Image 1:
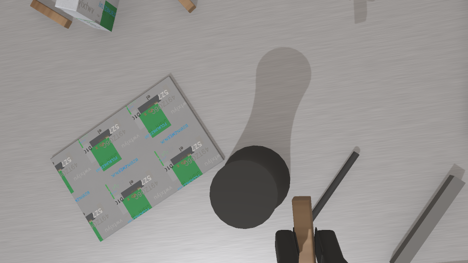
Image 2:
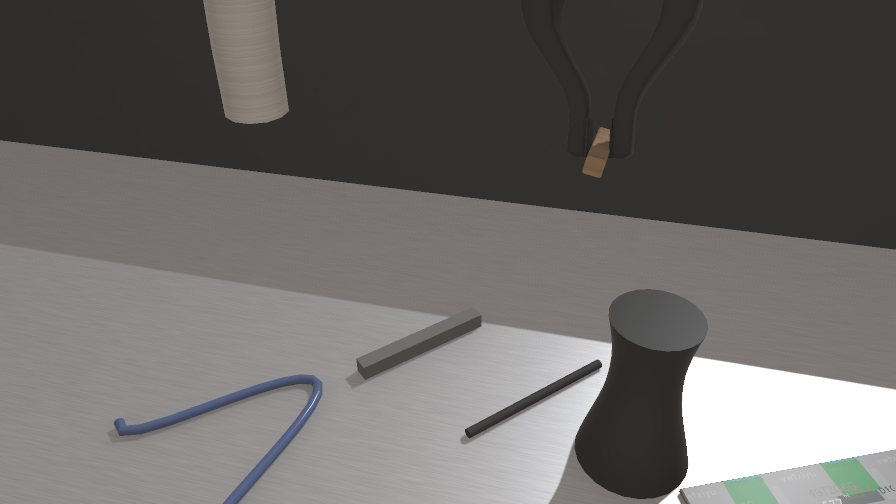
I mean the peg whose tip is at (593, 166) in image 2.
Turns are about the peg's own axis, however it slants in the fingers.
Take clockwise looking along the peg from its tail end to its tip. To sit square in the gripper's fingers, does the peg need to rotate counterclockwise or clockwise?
clockwise

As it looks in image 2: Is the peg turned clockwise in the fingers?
yes

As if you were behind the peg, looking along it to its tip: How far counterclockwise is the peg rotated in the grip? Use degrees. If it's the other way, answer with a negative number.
17.0
